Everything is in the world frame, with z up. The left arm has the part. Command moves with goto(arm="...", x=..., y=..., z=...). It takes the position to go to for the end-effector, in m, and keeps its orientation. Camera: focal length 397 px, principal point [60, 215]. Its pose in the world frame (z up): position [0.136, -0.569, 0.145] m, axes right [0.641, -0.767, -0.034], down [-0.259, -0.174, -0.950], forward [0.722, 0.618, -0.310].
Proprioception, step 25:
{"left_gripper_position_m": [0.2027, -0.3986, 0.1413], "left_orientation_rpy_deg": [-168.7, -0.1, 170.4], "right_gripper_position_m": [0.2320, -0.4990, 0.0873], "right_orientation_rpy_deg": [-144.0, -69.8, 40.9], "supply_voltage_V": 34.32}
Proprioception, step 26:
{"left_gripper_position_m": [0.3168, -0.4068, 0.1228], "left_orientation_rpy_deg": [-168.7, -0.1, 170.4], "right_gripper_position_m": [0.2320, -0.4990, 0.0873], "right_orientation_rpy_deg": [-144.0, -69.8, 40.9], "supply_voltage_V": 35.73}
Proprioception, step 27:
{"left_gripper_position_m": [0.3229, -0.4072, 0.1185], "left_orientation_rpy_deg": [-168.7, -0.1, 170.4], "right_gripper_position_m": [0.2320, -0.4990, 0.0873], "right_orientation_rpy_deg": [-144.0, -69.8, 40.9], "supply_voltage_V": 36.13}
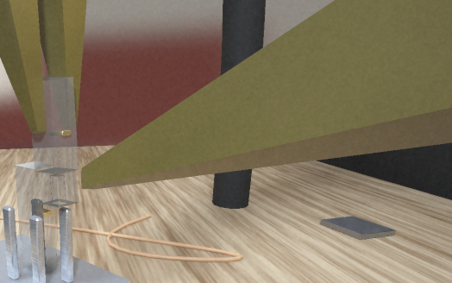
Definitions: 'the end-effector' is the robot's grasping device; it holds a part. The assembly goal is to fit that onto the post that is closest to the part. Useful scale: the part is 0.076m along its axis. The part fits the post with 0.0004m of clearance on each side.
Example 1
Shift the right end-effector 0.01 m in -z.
goto(arm="right", x=0.2320, y=-0.4990, z=0.0773)
